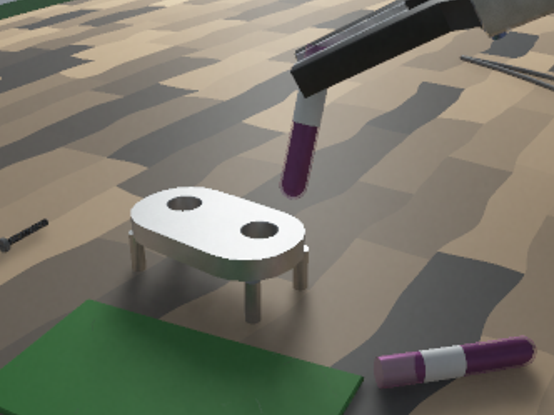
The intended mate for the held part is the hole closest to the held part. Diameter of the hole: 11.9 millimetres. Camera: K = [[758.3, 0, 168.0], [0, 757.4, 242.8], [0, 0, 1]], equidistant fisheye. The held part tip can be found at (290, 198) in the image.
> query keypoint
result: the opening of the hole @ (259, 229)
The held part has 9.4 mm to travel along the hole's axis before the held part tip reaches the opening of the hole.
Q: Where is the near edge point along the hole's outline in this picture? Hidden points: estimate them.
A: (259, 238)

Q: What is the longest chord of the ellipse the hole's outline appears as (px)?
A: 38 px

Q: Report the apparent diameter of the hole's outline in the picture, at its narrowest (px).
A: 17 px

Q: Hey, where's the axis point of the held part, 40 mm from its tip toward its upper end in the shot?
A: (316, 73)

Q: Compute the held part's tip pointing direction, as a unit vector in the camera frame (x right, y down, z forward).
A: [-0.17, 0.95, 0.27]

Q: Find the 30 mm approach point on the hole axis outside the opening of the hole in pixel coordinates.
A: (257, 140)

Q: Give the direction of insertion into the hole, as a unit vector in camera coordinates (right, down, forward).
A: [0.07, 0.88, 0.47]

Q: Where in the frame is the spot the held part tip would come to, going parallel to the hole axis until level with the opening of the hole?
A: (290, 225)

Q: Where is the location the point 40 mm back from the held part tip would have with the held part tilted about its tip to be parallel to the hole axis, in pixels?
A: (289, 75)

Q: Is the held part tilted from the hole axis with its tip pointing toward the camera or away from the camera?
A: toward

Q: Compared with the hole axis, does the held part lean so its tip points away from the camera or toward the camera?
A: toward

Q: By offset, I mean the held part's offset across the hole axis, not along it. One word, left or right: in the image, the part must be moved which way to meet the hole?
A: left

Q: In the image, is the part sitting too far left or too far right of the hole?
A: Right

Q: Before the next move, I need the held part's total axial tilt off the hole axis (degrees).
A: 18 degrees
